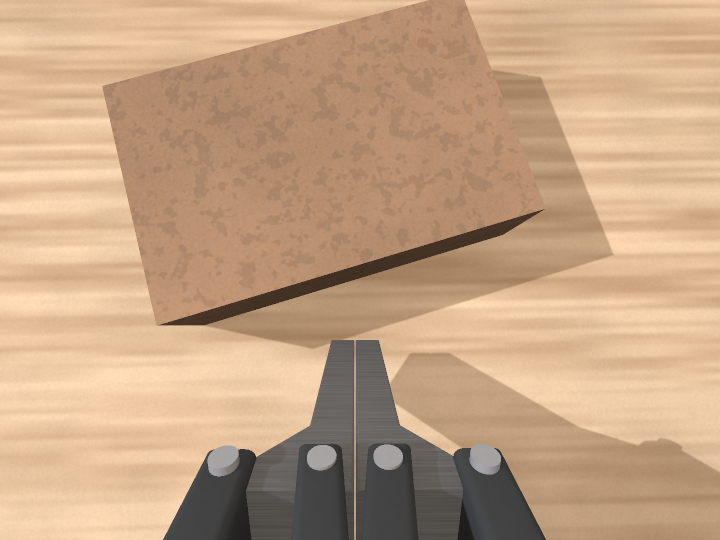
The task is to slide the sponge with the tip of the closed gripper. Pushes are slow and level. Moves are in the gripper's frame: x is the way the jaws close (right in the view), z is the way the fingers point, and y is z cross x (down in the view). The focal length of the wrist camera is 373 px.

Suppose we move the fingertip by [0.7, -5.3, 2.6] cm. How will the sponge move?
It slides, and turns counterclockwise by about 20° (seen from above).
